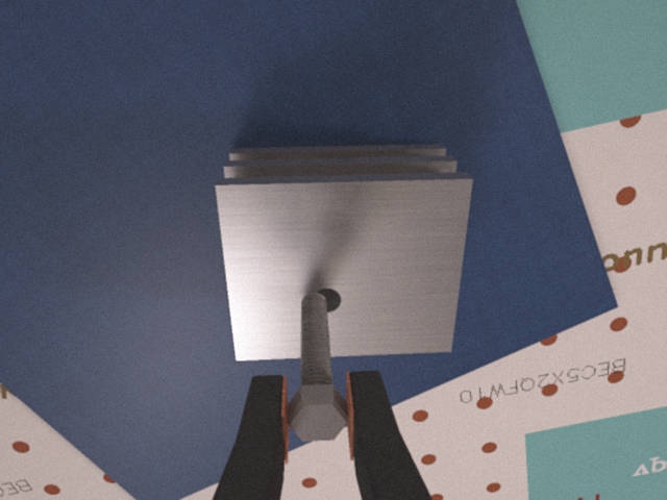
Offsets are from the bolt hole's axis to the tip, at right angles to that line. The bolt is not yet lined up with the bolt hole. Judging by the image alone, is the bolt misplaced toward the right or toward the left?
Toward the left

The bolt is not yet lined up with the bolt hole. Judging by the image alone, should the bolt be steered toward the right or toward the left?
Toward the right

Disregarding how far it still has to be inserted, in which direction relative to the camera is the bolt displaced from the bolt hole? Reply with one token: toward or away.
toward

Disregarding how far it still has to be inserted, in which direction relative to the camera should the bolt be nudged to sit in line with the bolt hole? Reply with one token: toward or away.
away
